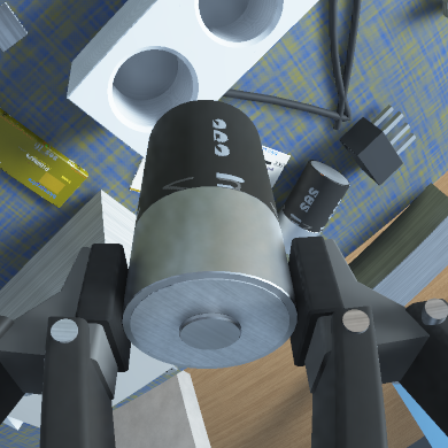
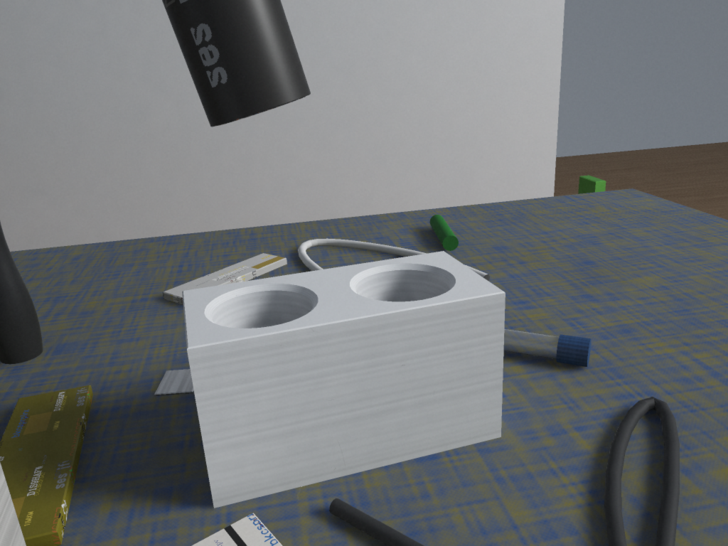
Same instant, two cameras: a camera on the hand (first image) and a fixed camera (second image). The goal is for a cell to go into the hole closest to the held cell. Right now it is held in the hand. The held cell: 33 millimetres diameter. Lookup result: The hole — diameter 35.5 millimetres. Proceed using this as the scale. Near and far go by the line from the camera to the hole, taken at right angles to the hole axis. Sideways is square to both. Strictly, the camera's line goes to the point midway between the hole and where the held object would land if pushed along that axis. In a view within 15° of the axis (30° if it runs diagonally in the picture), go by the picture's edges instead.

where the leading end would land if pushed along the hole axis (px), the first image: (167, 81)
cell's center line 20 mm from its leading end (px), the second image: (238, 45)
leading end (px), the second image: (261, 110)
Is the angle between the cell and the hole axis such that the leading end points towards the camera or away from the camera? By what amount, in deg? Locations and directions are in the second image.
3 degrees towards
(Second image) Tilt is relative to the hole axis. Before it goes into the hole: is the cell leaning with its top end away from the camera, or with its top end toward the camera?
away
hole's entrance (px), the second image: (262, 304)
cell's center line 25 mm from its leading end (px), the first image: (206, 205)
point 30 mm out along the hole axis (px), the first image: (164, 117)
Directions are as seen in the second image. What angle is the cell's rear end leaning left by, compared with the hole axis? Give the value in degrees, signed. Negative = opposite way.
14
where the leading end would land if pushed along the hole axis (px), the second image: (282, 302)
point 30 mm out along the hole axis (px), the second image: (252, 221)
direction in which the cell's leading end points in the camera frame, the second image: [0.29, 0.90, 0.32]
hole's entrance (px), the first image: (153, 90)
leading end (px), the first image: (204, 149)
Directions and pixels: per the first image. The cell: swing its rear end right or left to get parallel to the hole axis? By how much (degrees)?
14 degrees right
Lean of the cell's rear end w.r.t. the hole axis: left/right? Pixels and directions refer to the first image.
left
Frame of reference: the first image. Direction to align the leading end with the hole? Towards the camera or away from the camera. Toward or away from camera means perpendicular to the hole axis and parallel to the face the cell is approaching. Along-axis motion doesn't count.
away
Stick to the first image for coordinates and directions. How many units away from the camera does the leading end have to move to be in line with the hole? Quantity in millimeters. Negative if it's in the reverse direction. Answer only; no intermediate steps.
1.0
